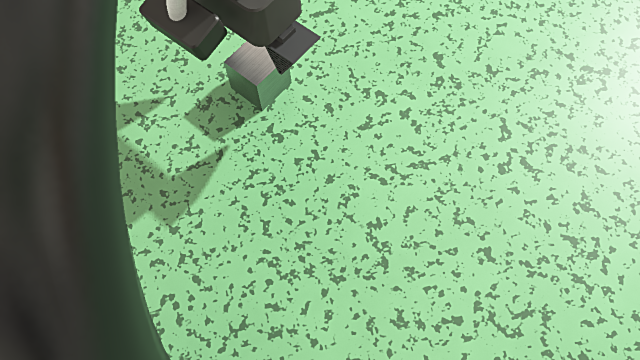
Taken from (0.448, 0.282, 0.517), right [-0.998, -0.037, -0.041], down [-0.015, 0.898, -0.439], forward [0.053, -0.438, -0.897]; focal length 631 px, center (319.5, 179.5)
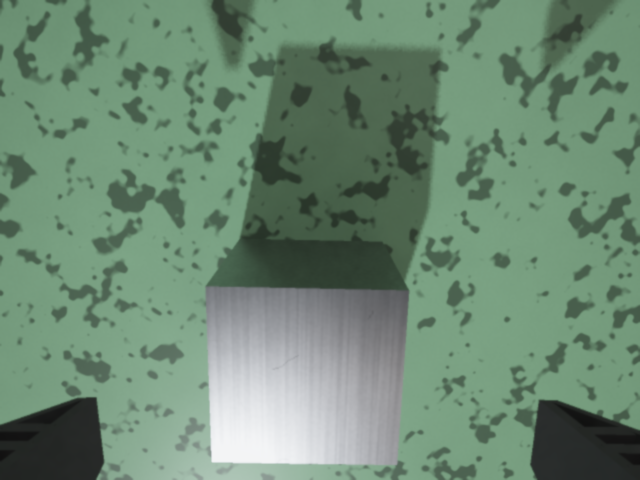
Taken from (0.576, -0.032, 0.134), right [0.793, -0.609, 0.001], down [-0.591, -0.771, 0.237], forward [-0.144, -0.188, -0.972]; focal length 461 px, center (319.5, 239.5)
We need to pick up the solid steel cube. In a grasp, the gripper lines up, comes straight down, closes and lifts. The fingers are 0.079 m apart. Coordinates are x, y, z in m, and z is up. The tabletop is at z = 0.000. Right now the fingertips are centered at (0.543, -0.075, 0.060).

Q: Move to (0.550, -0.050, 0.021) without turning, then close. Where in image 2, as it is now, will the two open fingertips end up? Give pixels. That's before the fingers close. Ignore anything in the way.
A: (123, 248) and (435, 250)

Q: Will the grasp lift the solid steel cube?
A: Yes.
